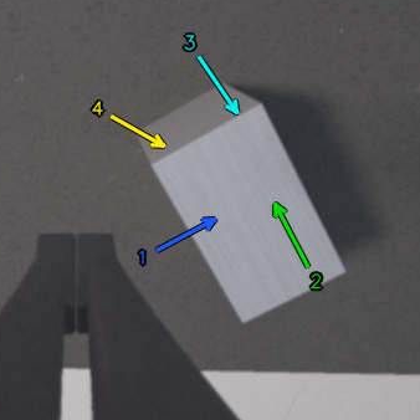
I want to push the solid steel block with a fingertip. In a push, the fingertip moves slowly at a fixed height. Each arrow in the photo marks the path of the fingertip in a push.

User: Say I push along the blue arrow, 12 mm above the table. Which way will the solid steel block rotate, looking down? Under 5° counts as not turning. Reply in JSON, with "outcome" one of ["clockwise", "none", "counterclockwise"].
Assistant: {"outcome": "counterclockwise"}
